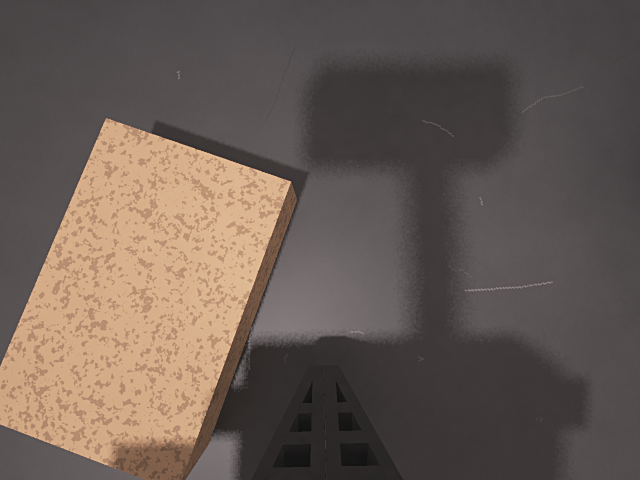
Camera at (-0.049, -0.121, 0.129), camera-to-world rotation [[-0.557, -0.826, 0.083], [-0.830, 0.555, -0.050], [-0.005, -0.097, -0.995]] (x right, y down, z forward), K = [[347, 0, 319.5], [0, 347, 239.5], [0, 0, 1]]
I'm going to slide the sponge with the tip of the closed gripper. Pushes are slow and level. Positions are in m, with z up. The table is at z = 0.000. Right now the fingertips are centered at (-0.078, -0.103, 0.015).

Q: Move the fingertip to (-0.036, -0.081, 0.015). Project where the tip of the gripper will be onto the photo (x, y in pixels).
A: (196, 313)

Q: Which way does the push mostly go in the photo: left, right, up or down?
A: left

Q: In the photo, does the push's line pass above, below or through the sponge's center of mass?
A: Through it

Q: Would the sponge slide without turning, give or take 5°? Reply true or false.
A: true
